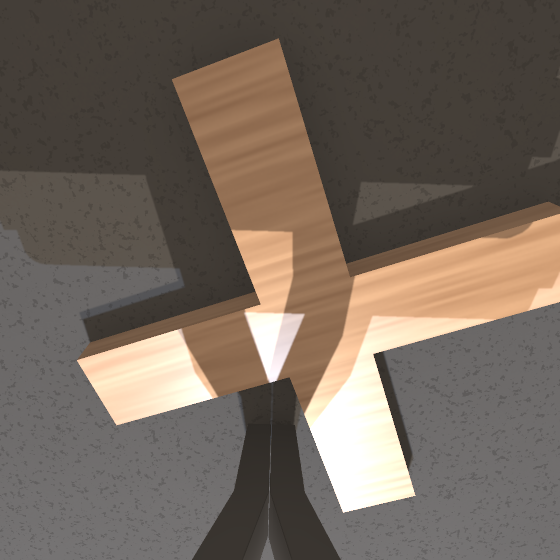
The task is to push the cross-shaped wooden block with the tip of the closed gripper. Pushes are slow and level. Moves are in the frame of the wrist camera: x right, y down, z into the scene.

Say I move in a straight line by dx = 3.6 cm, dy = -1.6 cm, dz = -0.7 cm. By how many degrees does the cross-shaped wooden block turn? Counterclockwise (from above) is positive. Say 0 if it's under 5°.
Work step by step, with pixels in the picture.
The push goes from (270, 446) to (379, 406).
In the picture, it goes mostly right.
The center of mass is at (317, 321).
The push's line passes below the center of mass.
Pushing right, below the center of mass, turns it counterclockwise.
Answer: 22
